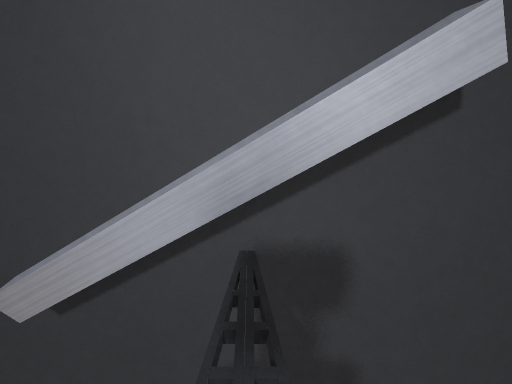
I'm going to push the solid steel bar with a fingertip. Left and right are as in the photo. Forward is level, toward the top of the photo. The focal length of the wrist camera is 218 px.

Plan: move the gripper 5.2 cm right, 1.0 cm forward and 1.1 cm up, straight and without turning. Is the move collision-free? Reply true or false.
true
